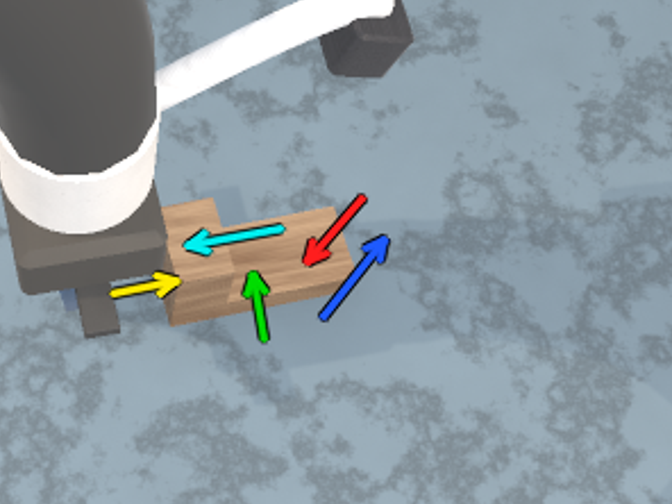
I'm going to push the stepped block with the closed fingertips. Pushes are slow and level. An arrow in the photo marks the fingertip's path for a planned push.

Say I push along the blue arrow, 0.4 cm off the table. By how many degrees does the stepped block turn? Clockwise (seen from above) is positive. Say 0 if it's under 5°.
-15
